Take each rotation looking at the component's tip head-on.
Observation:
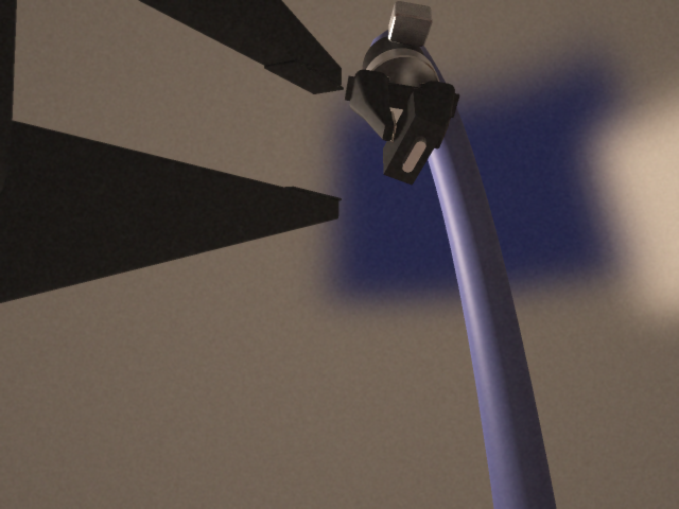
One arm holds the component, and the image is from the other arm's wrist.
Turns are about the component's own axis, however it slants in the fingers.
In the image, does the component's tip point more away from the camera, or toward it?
toward
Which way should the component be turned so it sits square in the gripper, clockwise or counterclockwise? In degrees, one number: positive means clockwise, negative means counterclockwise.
-12
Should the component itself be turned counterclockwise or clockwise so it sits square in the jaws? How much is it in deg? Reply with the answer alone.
12° counterclockwise
